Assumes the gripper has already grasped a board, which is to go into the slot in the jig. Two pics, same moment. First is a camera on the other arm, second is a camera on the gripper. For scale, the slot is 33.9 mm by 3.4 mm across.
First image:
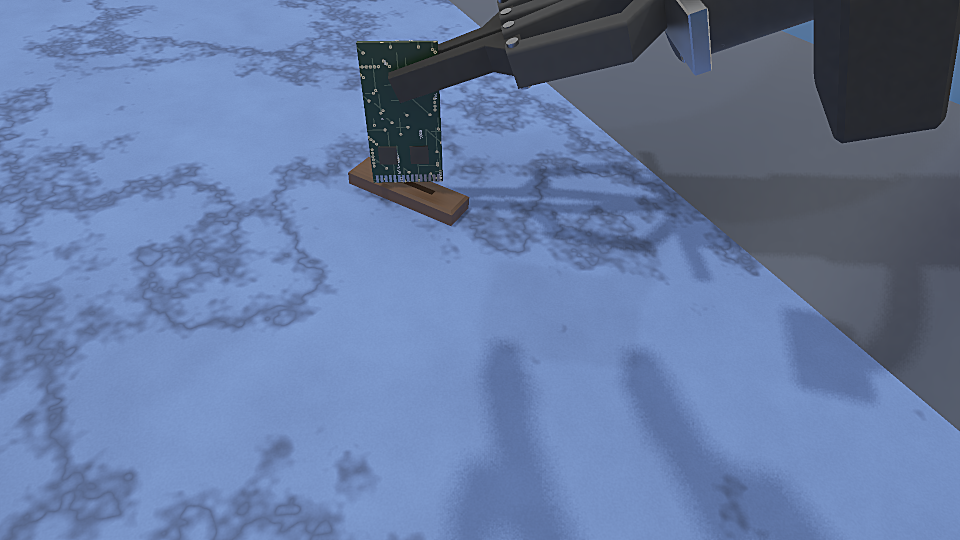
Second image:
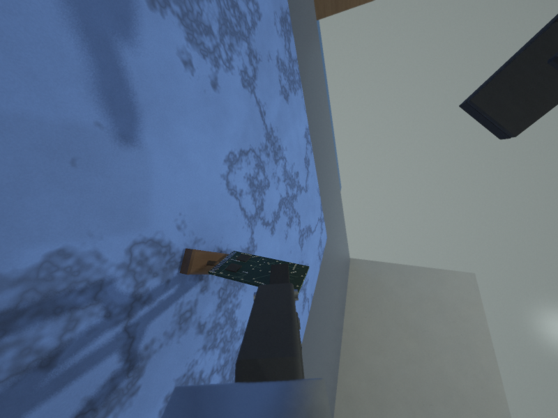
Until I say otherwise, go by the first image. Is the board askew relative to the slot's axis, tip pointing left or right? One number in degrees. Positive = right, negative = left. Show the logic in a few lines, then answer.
Tip at (408, 181)
50 mm back along its center line: (399, 75)
If it were straight, that would be at (407, 80)
The difference has a component of 7.2 px left
At about 2.47 px/mm, that's 7.2 / 2.47 = 2.9 mm
Its tail end leans asin(2.9 / 50) = 3° that way, so its tip points right
Answer: +3

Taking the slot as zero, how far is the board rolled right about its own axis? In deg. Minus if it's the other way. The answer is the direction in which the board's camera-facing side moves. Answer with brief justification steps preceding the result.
Across its tip, its midline runs from (373, 182) to (443, 180)
Matched to the slot, that would run from (380, 173) to (438, 190)
So it's rolled about 31° right
Answer: +31

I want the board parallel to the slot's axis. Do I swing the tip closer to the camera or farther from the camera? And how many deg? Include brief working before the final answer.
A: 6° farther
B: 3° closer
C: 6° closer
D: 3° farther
Tip at (408, 181)
50 mm back along its center line: (399, 75)
If it were straight, that would be at (407, 80)
The difference has a component of 6.1 px farther from the camera
At about 1.15 px/mm, that's 6.1 / 1.15 = 5.3 mm
Its tail end leans asin(5.3 / 50) = 6° that way, so its tip points closer to the camera
Answer: A

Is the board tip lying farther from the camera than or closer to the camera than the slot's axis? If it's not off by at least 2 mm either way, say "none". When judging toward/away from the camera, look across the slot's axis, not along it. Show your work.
The first image: tip at (408, 181), slot at (403, 180)
The second image: tip at (221, 261), slot at (222, 263)
Let g be the gap along the axis, d the offset away from the first image's camera, and s the offset to the right in the first image
s ≈ 2.4 mm
In the first image it looks -0.4 mm out along the axis: 0.81 g + 0.59 d = -0.4
In the second image it looks -1.9 mm across the axis (down is positive): 0.78 d + 0.62 s = -1.9
Solving: g = 2.7 mm, d = -4.3 mm
Answer: Closer

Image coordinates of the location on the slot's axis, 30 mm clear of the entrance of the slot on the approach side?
(402, 124)

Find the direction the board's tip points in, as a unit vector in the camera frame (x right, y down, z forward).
[-0.01, 0.78, 0.63]

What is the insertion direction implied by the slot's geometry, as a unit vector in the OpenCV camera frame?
[-0.07, 0.71, 0.70]

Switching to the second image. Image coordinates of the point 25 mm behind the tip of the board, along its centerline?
(251, 268)

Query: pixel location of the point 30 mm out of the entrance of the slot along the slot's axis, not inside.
(255, 269)

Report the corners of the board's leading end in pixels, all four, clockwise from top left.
(207, 271), (233, 250), (233, 252), (207, 273)

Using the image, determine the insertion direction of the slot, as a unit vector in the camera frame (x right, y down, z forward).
[-0.91, -0.03, 0.42]

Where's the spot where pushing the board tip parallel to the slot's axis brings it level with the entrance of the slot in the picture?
(219, 260)

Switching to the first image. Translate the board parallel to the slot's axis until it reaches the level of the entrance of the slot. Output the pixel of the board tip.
(408, 186)
